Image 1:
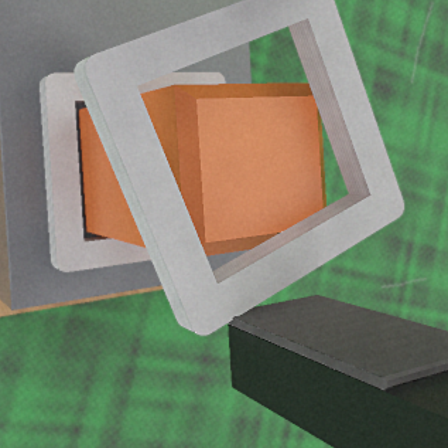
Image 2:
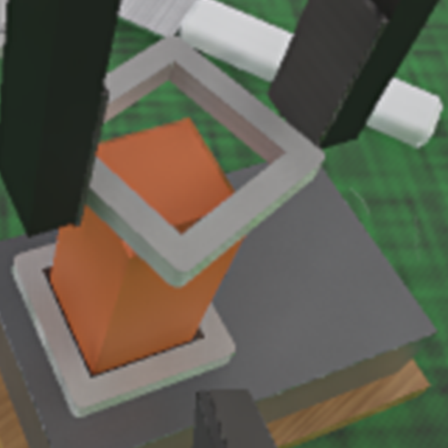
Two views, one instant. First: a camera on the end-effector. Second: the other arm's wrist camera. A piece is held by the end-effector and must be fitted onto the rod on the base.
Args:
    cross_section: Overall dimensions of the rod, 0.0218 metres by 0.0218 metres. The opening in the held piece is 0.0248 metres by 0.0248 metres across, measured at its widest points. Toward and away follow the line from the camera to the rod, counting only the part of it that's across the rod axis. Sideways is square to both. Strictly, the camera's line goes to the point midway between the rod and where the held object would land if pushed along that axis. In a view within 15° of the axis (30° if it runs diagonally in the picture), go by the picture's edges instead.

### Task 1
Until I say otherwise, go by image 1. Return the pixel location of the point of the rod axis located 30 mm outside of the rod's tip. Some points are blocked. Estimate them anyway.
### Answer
[420, 165]
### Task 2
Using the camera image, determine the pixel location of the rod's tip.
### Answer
[263, 165]
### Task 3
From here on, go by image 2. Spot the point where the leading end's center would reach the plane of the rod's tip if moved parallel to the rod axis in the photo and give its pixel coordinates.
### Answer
[171, 160]
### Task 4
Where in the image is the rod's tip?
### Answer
[163, 176]
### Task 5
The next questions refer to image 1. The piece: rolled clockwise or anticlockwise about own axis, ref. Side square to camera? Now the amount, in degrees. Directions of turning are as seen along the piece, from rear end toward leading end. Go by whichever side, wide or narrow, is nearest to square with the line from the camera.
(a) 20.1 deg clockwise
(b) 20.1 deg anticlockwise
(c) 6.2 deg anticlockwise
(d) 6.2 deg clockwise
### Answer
b
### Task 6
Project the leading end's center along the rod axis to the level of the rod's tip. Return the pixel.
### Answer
[245, 146]
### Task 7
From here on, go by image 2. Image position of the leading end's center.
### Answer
[171, 159]
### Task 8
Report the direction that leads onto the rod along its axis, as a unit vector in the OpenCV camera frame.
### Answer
[-0.07, 0.61, 0.79]
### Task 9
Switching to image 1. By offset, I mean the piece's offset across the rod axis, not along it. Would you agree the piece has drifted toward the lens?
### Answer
Yes
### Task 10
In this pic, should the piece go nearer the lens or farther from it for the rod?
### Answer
Farther
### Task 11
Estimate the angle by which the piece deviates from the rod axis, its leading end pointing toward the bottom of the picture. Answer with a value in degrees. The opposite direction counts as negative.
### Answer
0.0
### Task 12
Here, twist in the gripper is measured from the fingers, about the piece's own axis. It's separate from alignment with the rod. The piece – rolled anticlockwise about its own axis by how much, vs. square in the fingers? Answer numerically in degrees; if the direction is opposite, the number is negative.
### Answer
19.6
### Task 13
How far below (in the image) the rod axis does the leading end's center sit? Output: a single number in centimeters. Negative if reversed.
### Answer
-0.25
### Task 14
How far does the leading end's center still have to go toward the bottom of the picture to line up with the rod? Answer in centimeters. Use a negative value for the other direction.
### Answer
0.25
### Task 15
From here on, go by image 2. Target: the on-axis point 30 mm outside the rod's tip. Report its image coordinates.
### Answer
[206, 47]
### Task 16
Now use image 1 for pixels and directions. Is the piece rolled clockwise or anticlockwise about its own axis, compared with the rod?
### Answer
Anticlockwise
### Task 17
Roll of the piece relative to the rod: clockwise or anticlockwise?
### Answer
Anticlockwise
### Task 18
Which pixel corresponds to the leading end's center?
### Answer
[245, 146]
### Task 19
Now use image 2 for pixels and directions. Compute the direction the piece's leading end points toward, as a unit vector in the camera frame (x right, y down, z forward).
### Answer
[-0.07, 0.61, 0.79]
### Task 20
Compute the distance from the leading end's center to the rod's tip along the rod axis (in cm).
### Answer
0.01
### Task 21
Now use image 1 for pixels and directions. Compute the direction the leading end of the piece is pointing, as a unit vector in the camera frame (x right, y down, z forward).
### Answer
[-0.50, 0.02, 0.86]
